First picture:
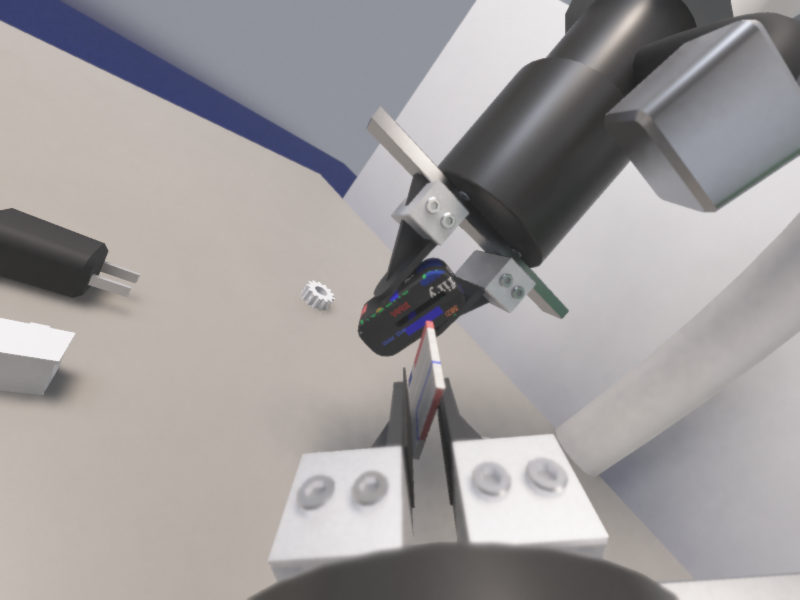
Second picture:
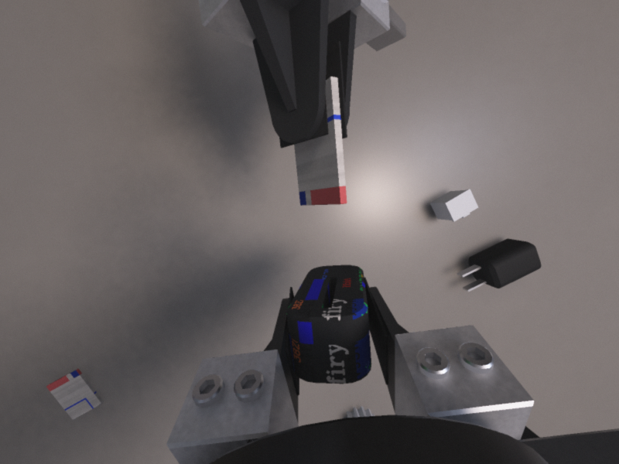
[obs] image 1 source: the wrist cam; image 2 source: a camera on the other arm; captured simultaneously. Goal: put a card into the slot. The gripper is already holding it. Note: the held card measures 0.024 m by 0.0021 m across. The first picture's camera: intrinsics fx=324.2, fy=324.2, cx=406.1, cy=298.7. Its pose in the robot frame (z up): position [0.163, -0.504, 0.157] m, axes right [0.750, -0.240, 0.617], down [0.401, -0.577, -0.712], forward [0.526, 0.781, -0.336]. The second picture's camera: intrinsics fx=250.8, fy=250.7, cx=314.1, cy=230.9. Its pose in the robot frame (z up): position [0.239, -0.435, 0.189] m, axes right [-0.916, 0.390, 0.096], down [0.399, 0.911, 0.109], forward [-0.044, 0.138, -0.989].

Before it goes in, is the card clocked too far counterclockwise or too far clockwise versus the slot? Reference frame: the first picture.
counterclockwise
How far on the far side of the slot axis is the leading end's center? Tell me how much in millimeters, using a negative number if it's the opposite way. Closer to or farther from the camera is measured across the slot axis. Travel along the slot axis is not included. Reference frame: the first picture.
2.4
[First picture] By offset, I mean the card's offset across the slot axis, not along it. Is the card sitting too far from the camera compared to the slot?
Yes
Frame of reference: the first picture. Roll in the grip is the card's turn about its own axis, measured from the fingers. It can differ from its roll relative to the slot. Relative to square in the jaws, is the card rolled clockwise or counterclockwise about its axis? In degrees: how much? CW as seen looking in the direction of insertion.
clockwise, 18.7 degrees
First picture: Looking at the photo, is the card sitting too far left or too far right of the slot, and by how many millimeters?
Too far left, 1.8 mm
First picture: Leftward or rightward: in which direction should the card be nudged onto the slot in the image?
Rightward
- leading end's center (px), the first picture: (419, 352)
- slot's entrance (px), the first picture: (420, 309)
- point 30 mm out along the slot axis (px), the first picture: (425, 350)
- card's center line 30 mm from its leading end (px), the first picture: (426, 419)
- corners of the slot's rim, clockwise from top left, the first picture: (394, 323), (443, 289), (447, 294), (398, 328)
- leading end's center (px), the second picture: (320, 204)
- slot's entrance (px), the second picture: (330, 290)
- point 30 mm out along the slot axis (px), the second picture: (322, 194)
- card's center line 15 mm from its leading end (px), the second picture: (316, 155)
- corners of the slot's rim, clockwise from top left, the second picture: (330, 277), (337, 277), (331, 307), (321, 308)
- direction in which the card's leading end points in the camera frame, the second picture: [0.09, 0.99, 0.14]
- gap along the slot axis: 26.8 mm
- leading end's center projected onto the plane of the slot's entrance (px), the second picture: (328, 287)
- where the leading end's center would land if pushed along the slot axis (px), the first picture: (416, 315)
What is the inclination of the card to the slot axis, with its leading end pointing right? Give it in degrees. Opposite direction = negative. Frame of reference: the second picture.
0.0
